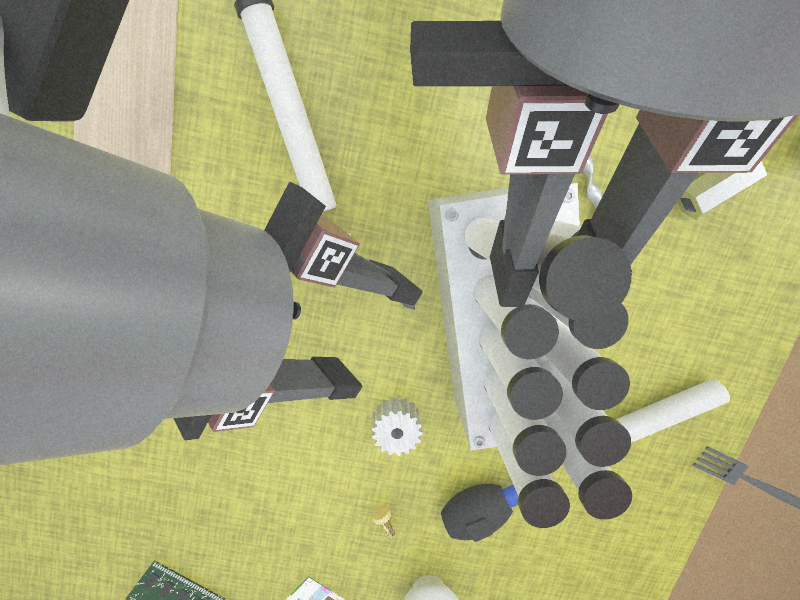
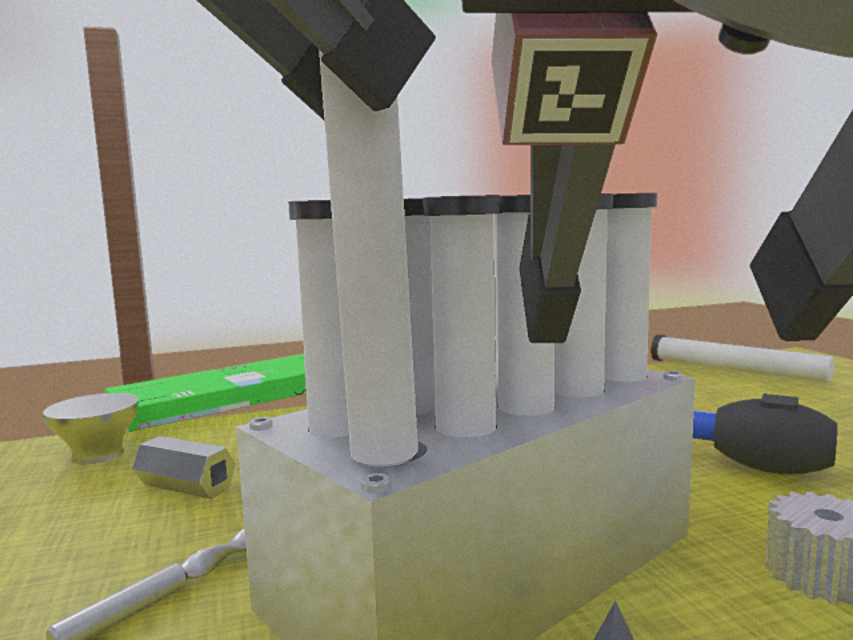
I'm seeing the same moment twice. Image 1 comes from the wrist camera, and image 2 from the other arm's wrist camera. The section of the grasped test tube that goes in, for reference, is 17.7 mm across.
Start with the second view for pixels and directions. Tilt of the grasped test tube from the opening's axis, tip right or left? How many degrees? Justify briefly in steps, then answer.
Tip at [384, 454]
50 mm back along its center line: [371, 264]
If it were straight, that would be at [376, 264]
The difference has a component of 4.9 px left
At about 4.03 px/mm, that's 4.9 / 4.03 = 1.2 mm
Its rear end leans asin(1.2 / 50) = 1° that way, so its tip points right
=> right, 1 degree
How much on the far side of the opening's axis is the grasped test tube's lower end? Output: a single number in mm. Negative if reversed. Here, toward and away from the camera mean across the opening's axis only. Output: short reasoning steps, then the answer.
The second view: tip at [384, 454], opening at [393, 450]
The first view: tip at [481, 234], opening at [485, 242]
Let g be the gap along the axis, d the offset away from the second view's camera, and s the offset to the right in the second view
s ≈ -2.3 mm
In the second view it looks -1.0 mm out along the axis: 0.93 g + 0.36 d = -1.0
In the first view it looks -3.7 mm out along the axis: 0.26 g + 0.96 d + 0.05 s = -3.7
Solving: g = 0.4 mm, d = -3.8 mm
=> -3.8
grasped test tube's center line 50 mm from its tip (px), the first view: [508, 246]
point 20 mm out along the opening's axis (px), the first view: [494, 247]
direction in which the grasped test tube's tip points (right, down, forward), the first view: [-0.01, -0.22, 0.98]
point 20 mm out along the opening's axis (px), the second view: [390, 378]
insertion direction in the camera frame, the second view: [0.03, 0.98, 0.17]
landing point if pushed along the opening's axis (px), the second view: [384, 456]
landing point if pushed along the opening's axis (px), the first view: [481, 234]
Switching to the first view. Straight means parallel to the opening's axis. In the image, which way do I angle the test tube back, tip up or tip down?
Tip up
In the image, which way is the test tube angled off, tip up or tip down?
Tip down
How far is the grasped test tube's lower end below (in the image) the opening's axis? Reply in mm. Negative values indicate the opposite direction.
-3.8
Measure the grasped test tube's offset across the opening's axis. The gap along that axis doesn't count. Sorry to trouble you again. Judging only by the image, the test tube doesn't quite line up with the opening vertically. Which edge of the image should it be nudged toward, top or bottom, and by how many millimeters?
Bottom, 3.8 mm
